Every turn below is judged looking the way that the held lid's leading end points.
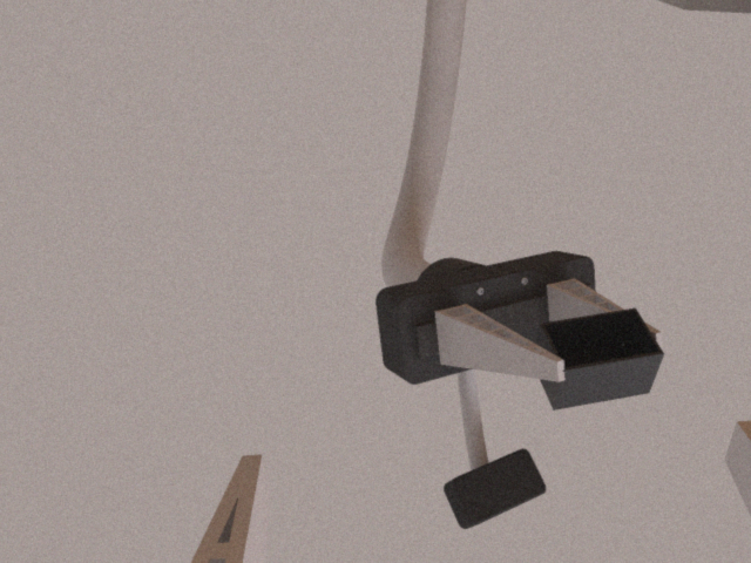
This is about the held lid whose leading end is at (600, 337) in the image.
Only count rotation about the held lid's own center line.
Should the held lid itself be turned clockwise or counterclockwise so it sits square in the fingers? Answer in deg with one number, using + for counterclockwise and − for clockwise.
-12.9
